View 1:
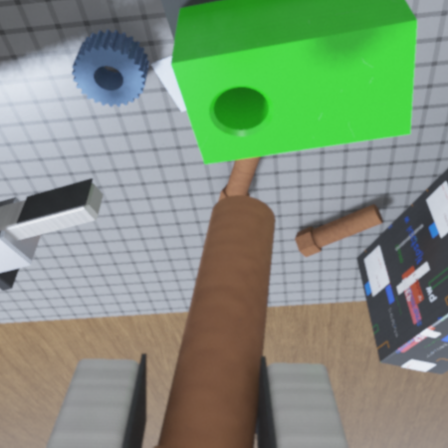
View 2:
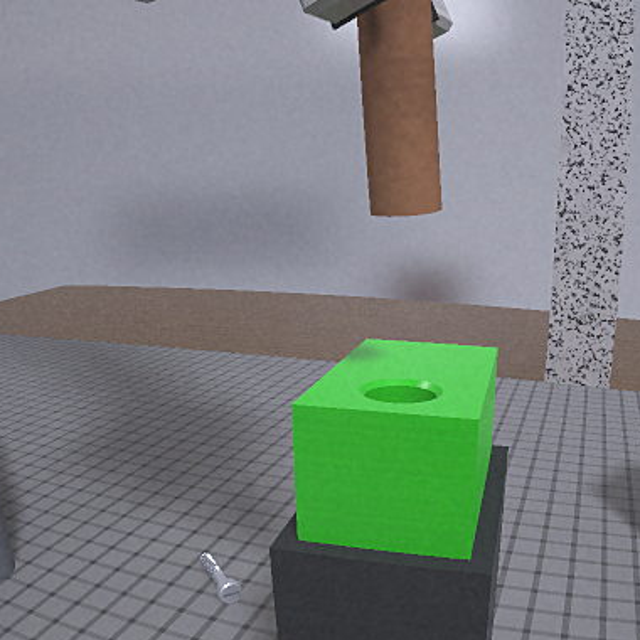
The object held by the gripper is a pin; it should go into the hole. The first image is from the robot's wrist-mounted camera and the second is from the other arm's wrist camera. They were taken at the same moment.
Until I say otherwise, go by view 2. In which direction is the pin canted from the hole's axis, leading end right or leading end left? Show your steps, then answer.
Leading end at [406, 211]
30 mm back along its center line: [396, 53]
If it were straight, that would be at [412, 55]
The difference has a component of 15.6 px left
At about 5.44 px/mm, that's 15.6 / 5.44 = 2.9 mm
Its back end leans asin(2.9 / 30) = 6° that way, so its leading end points right
Final answer: Right

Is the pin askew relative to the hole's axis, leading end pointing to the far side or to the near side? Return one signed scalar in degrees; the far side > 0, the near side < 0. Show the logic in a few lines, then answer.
If it were straight, the pin would be seen about 88° from end-on
It's seen about 82° from end-on
Its back end leans 88 - 82 = 6° to the near side, so its leading end points to the far side
Final answer: 6
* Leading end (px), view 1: [243, 218]
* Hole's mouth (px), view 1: [241, 112]
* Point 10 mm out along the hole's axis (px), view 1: [241, 137]
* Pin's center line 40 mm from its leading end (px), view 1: [210, 421]
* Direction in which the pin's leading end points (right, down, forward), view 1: [0.13, -0.64, 0.76]
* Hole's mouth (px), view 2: [400, 390]
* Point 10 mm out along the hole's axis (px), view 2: [401, 341]
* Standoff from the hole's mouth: 35.3 mm
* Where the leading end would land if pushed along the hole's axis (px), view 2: [401, 390]
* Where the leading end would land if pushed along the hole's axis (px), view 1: [240, 112]

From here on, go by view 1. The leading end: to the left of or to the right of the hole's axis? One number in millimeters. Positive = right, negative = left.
-0.1

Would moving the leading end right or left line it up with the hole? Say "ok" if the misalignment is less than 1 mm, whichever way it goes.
ok

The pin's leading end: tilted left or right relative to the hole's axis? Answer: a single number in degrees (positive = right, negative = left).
8

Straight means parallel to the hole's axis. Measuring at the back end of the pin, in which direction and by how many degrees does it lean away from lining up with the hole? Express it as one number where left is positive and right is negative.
+8°
